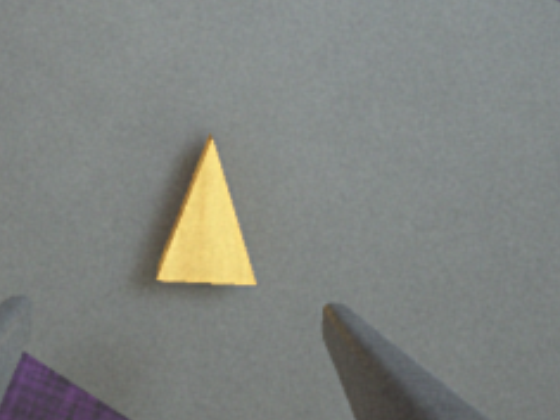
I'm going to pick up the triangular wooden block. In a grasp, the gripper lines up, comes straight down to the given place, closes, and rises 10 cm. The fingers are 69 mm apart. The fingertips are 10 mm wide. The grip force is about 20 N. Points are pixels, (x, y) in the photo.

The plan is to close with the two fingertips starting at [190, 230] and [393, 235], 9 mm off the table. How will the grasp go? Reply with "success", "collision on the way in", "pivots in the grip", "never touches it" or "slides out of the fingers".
collision on the way in
